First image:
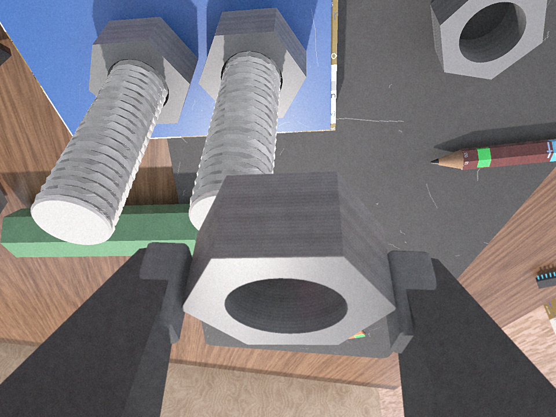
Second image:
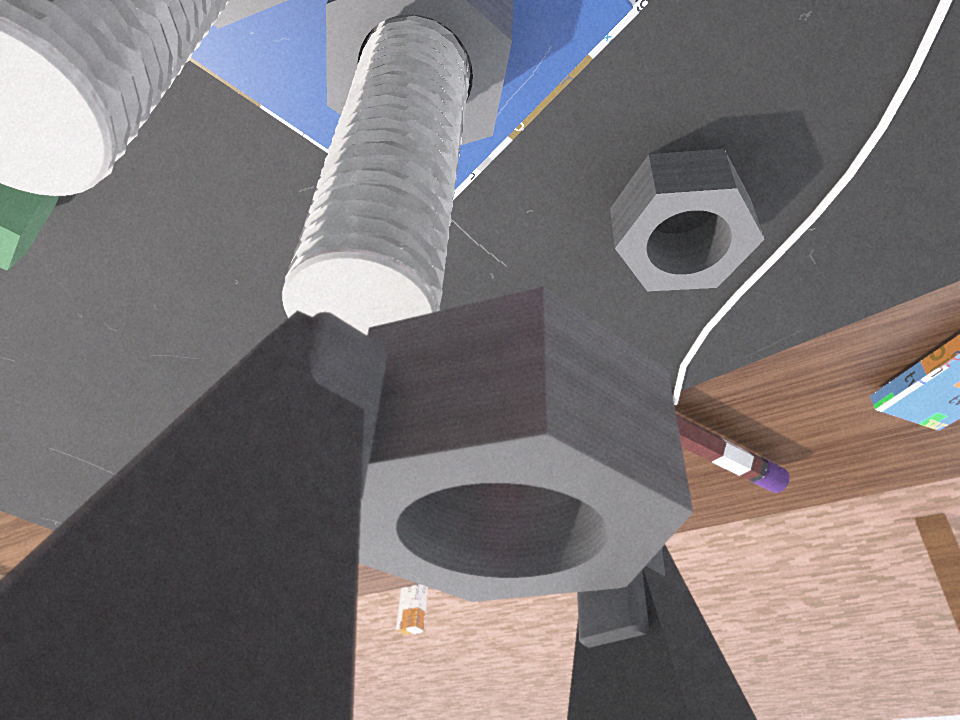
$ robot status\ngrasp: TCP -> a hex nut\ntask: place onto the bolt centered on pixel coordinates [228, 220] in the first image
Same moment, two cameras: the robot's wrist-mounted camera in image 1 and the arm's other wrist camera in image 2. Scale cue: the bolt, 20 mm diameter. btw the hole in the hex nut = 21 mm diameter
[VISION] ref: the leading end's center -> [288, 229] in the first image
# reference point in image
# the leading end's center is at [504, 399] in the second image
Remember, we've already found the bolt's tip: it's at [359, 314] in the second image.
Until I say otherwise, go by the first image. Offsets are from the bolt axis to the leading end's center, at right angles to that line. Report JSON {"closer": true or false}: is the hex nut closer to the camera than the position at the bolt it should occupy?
{"closer": true}

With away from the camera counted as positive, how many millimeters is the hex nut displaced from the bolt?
-13.0 mm

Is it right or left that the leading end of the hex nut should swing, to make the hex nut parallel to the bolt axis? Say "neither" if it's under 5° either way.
neither

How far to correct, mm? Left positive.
13.1 mm

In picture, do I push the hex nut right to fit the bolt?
No

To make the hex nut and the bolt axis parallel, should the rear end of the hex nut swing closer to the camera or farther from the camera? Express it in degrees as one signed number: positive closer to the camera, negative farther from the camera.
-0.4
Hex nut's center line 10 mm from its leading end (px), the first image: [286, 273]
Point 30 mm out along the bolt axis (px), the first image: [208, 344]
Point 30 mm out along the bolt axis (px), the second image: [307, 540]
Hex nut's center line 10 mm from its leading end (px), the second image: [503, 474]
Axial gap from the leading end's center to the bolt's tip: 1.05 cm
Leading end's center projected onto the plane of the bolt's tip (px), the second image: [507, 332]
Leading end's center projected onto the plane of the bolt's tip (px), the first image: [289, 190]

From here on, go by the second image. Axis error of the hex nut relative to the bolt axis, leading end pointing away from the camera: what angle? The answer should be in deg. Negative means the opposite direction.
+0.1
